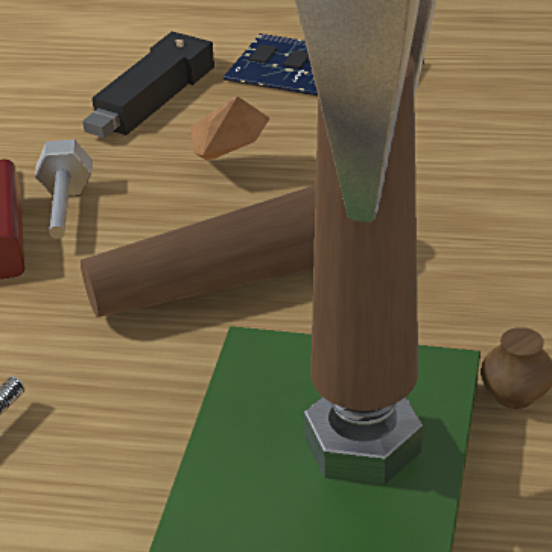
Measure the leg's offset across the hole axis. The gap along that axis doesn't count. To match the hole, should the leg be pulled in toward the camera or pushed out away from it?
Pushed out

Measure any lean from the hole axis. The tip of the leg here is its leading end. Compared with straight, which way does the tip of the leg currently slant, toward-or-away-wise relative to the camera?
Away from the camera

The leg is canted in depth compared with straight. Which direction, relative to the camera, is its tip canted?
Away from the camera

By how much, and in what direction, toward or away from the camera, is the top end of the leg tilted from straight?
2° toward the camera
